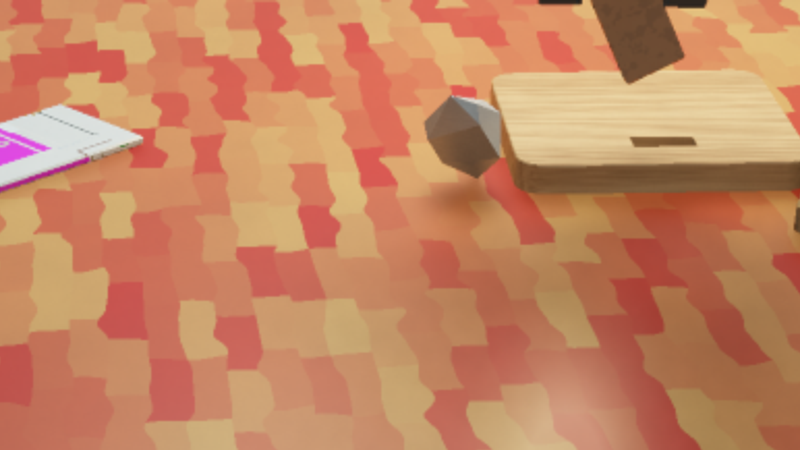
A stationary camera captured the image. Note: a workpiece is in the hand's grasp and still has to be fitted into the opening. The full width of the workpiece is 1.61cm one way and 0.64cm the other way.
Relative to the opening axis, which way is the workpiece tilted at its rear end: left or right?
left
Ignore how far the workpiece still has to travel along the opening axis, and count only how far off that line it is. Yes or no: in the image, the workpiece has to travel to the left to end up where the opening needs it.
No
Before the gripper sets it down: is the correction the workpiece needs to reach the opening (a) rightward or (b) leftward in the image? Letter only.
a
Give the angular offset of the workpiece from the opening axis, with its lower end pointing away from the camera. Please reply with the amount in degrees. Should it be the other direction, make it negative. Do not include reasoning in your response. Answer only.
-4.9
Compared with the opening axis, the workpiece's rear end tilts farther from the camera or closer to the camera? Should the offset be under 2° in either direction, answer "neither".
farther
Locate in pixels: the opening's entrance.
(663, 141)
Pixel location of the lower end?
(654, 69)
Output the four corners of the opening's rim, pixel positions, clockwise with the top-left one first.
(629, 137), (692, 136), (697, 146), (633, 147)
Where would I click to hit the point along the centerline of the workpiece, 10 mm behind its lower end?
(640, 34)
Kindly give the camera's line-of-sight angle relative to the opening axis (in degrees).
69.3
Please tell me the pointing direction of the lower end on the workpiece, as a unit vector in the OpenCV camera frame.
[0.45, 0.83, 0.33]
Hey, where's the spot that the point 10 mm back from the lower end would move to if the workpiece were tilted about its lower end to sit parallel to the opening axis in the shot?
(658, 32)
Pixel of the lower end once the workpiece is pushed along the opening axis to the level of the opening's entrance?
(647, 140)
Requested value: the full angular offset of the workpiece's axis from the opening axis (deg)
27.8
